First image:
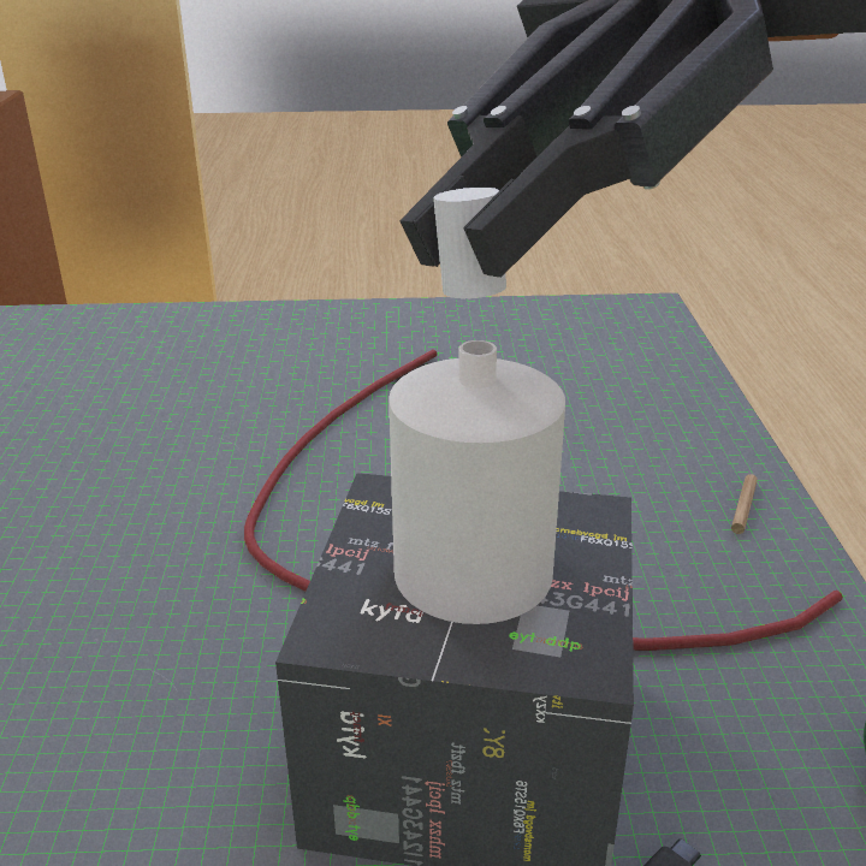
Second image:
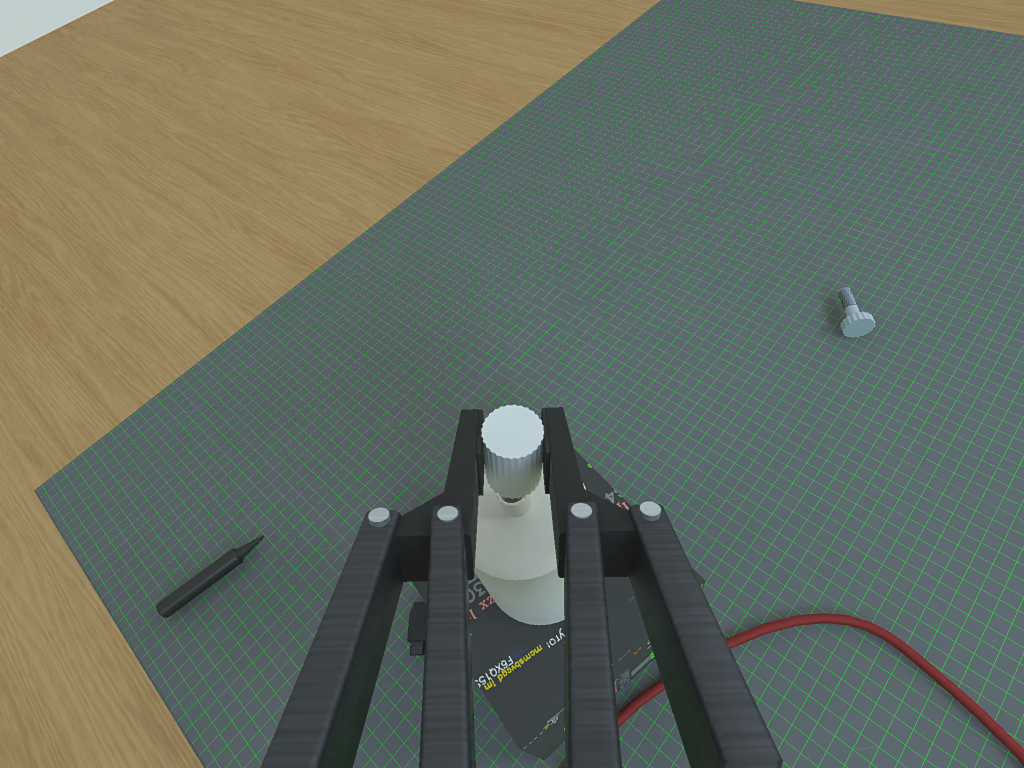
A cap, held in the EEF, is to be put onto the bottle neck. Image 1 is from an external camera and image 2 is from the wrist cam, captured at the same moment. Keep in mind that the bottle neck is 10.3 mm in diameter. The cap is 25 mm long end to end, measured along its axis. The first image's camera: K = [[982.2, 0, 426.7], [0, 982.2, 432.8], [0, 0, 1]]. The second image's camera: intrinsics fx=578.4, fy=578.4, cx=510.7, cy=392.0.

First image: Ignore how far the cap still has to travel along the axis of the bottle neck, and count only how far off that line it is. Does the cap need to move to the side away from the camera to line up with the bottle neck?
No
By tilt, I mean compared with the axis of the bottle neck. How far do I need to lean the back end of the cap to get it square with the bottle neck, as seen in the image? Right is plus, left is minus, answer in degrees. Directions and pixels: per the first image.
6°
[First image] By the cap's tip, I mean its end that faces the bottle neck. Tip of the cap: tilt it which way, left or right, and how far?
6° to the left
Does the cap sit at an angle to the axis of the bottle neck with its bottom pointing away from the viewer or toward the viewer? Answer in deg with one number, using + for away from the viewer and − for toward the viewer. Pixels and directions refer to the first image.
-6
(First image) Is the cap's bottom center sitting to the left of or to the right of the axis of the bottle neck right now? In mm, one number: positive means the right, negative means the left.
-1
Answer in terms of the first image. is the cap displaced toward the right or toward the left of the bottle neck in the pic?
toward the left
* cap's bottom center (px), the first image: (474, 289)
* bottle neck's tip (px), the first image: (477, 347)
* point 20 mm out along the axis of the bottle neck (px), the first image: (479, 278)
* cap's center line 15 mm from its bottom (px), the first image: (469, 233)
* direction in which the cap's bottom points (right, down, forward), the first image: [0.10, 0.91, 0.41]
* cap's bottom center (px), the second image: (513, 473)
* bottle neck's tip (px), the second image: (512, 491)
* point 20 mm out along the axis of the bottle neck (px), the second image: (501, 463)
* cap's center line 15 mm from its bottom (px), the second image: (513, 449)
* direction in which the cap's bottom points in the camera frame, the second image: [0.01, 0.57, 0.82]
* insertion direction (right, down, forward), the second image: [0.16, 0.57, 0.81]
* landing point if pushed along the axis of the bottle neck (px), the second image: (521, 494)
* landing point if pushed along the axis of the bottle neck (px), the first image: (473, 342)
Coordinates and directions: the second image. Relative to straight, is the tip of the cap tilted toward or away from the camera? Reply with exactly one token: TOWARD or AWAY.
AWAY
